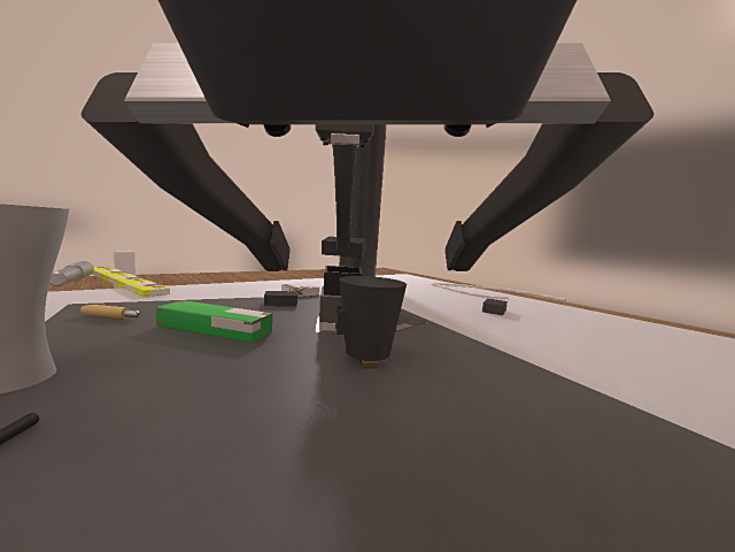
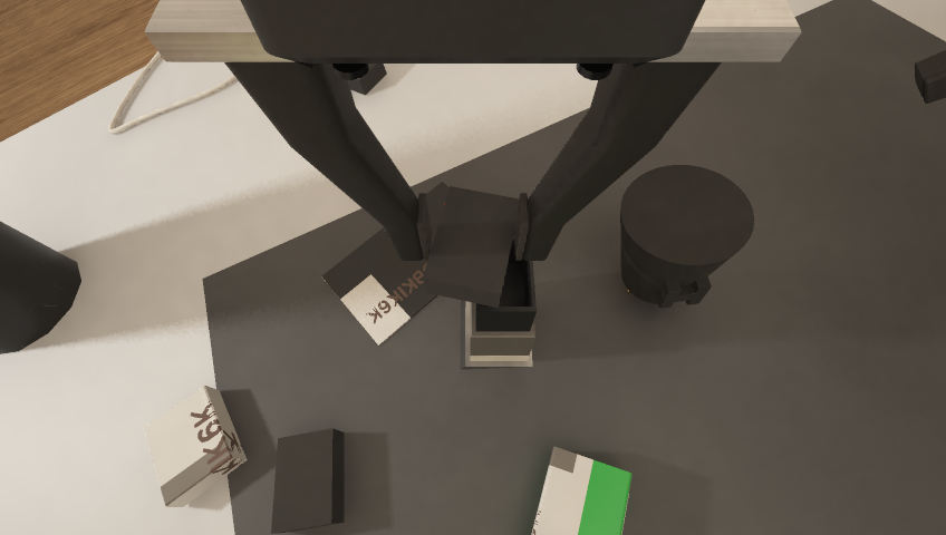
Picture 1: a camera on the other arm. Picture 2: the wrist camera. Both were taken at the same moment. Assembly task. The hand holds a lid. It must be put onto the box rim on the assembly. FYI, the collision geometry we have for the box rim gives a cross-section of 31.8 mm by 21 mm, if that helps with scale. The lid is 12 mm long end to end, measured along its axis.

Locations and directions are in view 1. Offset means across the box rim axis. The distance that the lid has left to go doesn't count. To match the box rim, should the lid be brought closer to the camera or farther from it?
Closer

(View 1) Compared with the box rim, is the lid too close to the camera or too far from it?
Too far

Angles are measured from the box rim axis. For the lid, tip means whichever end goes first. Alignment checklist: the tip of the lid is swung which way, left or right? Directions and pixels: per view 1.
right
